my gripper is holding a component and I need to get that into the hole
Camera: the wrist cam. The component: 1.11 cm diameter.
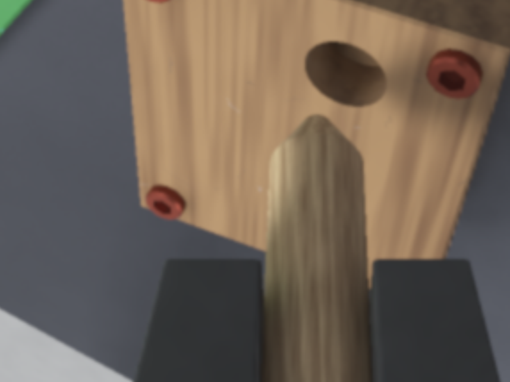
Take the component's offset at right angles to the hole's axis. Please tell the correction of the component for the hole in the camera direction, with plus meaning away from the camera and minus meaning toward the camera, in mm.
+0.8 mm
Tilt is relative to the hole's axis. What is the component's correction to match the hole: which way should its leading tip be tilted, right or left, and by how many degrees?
Right, 20 degrees
